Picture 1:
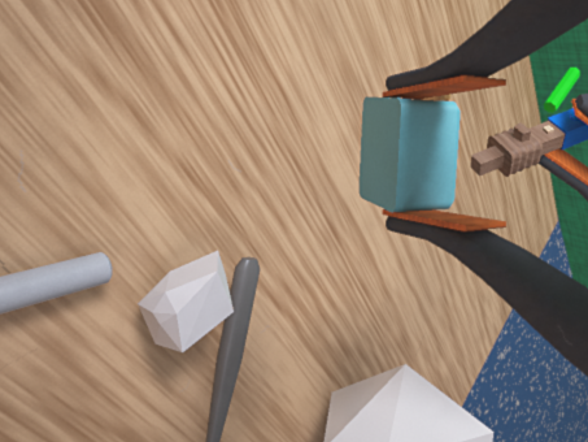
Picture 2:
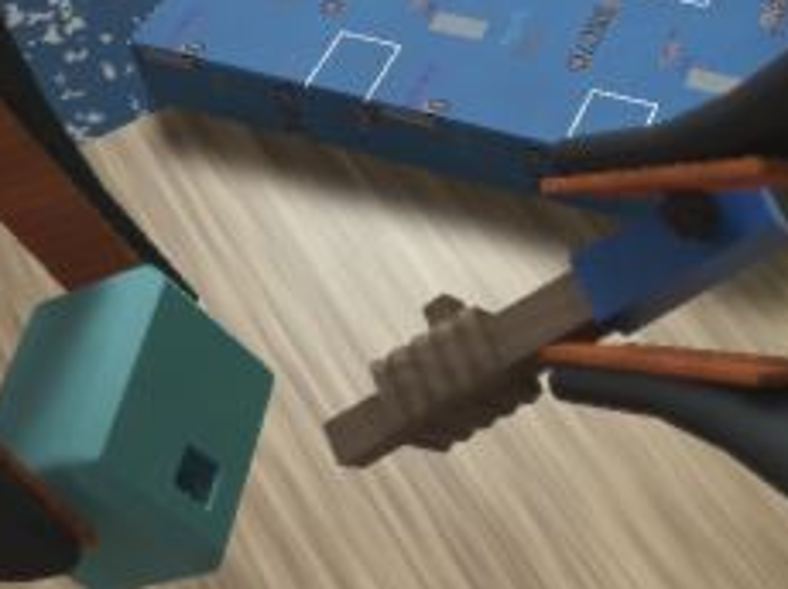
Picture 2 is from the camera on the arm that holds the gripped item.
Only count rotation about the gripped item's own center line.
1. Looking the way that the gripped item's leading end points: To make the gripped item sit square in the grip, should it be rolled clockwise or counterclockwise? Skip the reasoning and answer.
counterclockwise
